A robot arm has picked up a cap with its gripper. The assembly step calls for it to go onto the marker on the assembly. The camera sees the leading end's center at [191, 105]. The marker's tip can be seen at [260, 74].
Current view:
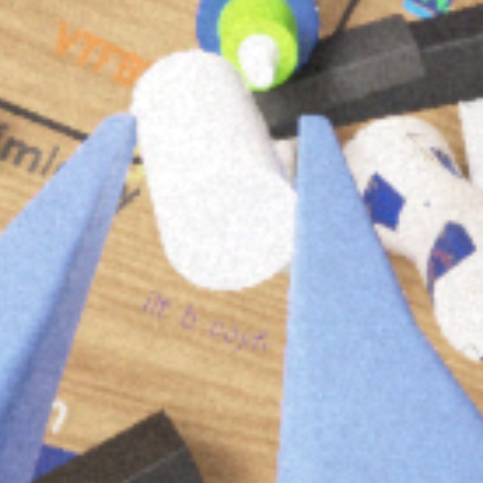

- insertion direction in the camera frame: [-0.07, -0.34, 0.94]
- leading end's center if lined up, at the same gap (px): [262, 103]
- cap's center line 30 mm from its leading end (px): [226, 206]

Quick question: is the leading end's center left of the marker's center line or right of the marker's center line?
left

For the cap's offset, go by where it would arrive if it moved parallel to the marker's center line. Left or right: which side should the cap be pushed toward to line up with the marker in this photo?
right
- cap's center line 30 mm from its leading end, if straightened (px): [185, 195]

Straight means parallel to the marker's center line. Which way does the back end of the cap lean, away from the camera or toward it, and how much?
Away from the camera, 3.4 degrees.

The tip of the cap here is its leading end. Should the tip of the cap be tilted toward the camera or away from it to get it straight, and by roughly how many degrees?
Away from the camera, 3.4°
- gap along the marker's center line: 12 mm
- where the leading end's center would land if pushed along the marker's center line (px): [193, 76]
